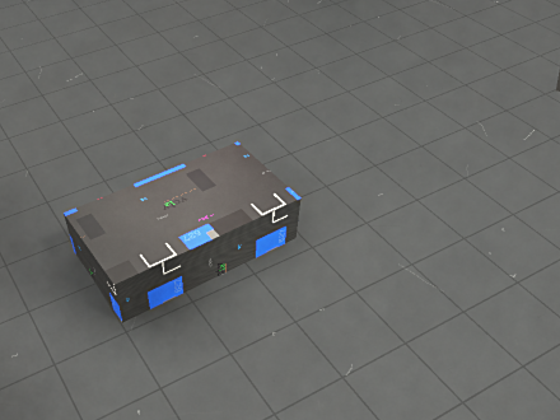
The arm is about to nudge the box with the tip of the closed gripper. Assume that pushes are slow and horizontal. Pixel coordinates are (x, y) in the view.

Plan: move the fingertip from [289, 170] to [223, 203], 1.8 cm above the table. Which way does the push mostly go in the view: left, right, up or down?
left

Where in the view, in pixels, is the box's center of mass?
[184, 226]

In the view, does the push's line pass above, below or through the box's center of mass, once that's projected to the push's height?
Through it

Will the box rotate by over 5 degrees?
No
